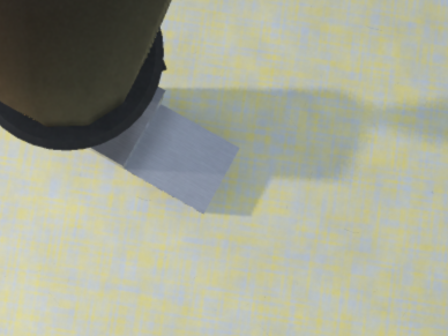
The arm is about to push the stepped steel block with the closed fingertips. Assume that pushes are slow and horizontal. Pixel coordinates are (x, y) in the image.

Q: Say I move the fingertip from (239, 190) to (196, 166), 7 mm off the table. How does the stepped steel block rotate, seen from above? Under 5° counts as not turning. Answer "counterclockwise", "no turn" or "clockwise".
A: no turn

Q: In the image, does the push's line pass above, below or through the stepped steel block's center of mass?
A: Through it

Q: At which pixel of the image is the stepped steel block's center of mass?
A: (143, 135)

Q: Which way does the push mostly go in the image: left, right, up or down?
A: left
